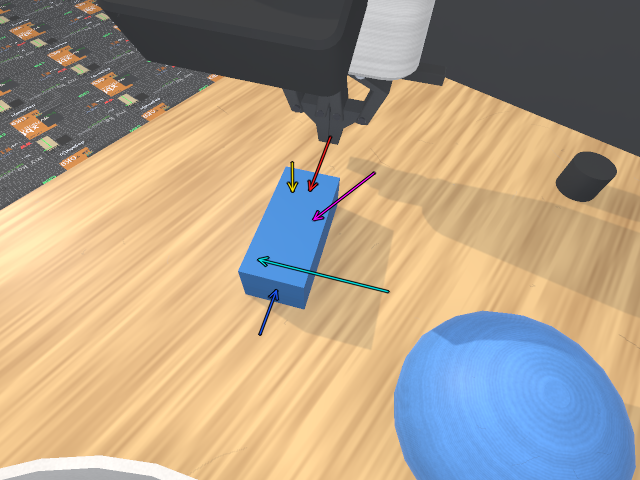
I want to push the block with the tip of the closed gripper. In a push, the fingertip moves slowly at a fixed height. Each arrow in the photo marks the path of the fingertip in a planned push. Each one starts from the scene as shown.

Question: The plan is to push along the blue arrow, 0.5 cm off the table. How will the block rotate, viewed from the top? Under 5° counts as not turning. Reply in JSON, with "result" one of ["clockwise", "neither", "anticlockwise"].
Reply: {"result": "neither"}

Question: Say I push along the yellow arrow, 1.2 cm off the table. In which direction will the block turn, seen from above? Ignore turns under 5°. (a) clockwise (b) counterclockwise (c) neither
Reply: c

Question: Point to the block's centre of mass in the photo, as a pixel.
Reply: (294, 233)

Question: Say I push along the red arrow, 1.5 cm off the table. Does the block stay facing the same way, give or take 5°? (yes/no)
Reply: yes
